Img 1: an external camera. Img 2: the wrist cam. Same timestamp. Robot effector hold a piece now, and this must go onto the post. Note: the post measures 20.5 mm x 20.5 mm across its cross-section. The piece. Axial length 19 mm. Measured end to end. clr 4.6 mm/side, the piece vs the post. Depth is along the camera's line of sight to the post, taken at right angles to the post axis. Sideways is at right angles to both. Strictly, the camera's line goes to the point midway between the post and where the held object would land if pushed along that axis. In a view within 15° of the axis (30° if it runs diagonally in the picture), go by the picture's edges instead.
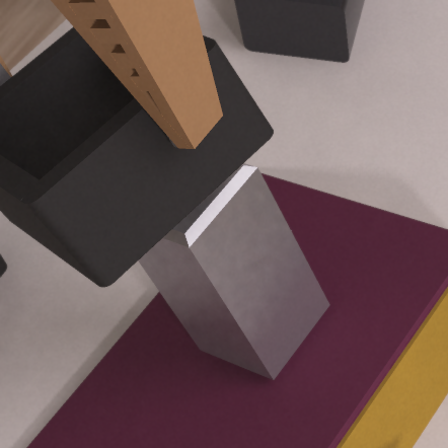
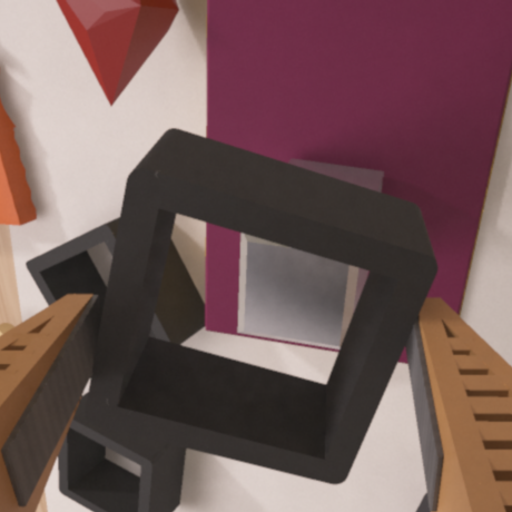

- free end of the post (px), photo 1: (179, 187)
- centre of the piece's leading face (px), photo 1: (138, 177)
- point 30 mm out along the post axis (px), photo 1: (103, 62)
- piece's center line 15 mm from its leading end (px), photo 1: (87, 112)
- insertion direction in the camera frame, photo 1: [0.22, 0.63, 0.75]
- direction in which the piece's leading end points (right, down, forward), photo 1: [0.35, 0.65, 0.68]
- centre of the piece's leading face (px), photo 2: (263, 282)
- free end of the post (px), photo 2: (294, 295)
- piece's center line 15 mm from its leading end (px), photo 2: (253, 330)
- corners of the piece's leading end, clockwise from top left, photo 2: (165, 123), (424, 205), (341, 409), (119, 350)
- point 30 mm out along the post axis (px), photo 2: (251, 394)
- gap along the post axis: 11.4 mm
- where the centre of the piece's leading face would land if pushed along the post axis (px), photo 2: (279, 252)
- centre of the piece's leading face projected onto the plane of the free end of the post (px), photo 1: (166, 221)

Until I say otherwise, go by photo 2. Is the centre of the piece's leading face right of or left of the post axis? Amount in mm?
left, 5.5 mm

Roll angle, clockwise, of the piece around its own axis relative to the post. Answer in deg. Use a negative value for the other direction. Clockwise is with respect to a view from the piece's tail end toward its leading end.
+12

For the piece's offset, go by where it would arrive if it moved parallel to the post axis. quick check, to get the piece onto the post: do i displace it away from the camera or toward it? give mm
away from the camera, 6.0 mm

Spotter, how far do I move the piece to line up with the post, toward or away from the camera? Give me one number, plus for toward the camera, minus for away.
-6.0 mm

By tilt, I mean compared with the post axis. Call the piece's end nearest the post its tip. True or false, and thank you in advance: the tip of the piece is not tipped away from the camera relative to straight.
False

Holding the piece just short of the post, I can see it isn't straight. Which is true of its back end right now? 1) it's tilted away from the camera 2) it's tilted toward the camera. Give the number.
2

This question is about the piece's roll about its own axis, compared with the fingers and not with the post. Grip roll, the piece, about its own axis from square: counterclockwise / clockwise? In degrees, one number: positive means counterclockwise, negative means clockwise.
-17

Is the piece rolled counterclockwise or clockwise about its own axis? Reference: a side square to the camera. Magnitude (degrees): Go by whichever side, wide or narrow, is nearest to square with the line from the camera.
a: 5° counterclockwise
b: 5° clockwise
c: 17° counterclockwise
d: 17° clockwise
b

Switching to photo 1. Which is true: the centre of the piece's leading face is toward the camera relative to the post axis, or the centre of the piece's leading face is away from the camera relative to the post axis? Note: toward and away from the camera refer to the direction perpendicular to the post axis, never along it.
toward

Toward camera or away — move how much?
6.4 mm away from the camera.
